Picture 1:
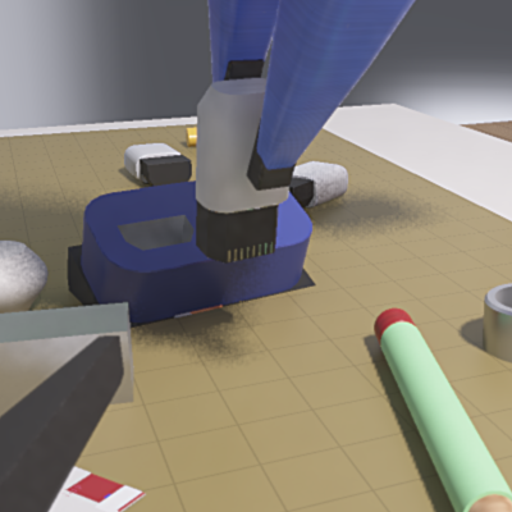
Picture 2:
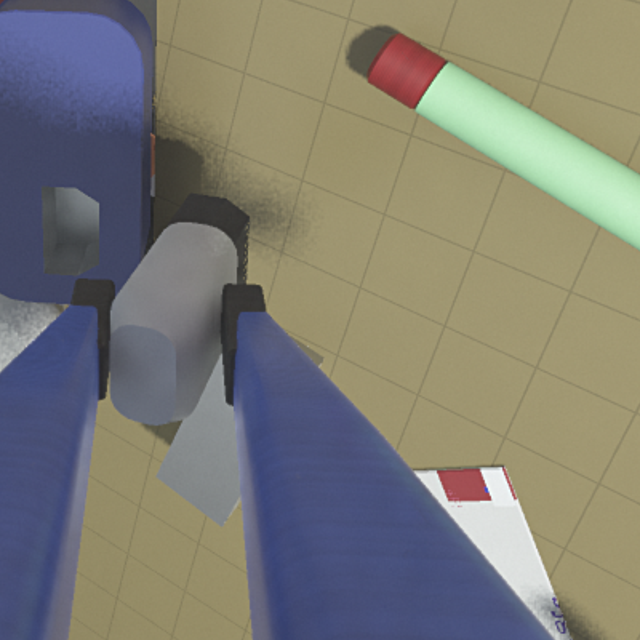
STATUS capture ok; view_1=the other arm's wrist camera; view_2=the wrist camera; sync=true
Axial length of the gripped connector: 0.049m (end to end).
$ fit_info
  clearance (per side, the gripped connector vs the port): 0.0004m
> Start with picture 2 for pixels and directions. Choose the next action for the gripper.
Tilt the gripped connector's rear end 13° right and 3° towards the camera, pivoting on its tip. Shift the gripped connector 32.2 mm left and 15.7 mm away from the camera. Then slide it straight in.
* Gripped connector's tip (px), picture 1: (240, 248)
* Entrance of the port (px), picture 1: (159, 232)
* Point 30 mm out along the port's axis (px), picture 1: (168, 155)
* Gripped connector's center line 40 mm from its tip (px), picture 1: (245, 117)
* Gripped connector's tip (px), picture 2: (218, 245)
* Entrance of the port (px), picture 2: (70, 232)
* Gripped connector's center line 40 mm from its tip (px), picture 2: (158, 347)
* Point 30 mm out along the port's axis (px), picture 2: (45, 297)
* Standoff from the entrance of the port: 19.9 mm
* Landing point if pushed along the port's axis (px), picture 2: (221, 205)
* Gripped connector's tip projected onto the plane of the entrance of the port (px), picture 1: (230, 298)
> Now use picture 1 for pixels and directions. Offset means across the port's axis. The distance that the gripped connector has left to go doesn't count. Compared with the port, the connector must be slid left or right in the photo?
Left
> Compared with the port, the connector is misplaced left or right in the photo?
Right
